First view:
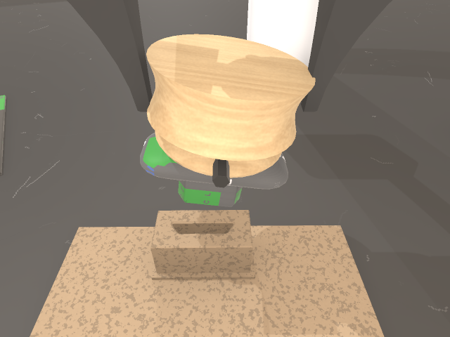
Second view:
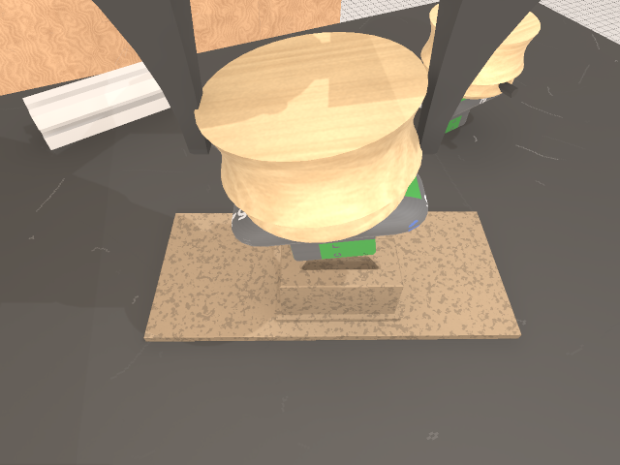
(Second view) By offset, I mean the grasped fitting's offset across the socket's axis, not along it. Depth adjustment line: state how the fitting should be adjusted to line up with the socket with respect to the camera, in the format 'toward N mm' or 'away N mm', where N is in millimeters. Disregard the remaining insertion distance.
away 4.7 mm
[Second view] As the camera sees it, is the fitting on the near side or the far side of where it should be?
the near side
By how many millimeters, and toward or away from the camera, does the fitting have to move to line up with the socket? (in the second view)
4.7 mm away from the camera.
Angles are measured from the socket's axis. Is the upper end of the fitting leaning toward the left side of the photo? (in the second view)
Yes
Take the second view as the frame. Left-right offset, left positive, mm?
2.0 mm
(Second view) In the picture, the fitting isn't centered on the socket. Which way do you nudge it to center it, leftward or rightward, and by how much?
Rightward, 2.0 mm
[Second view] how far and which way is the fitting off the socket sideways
2.0 mm left
